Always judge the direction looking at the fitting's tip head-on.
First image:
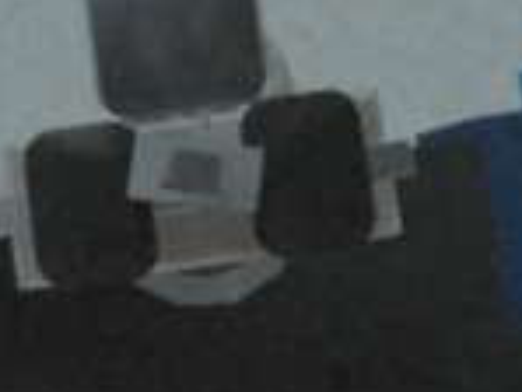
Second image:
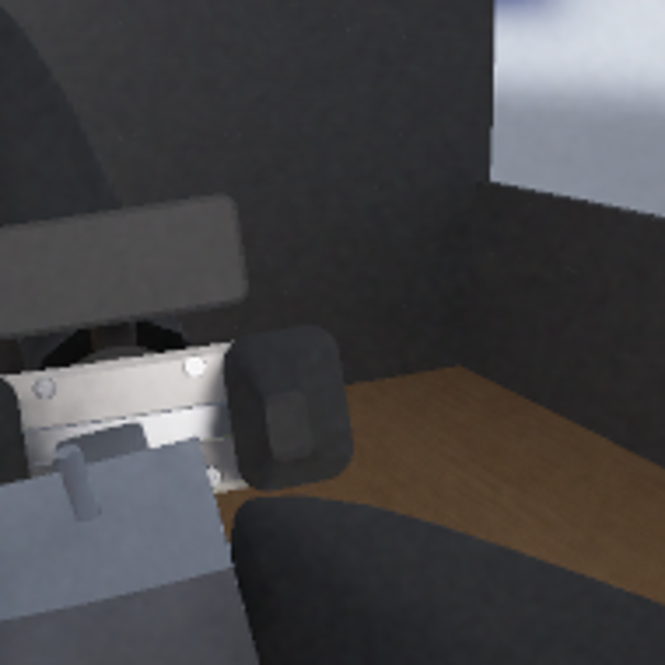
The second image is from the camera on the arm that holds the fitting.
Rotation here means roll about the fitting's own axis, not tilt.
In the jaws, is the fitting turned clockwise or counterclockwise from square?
Clockwise
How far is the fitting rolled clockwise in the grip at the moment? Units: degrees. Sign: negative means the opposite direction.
16
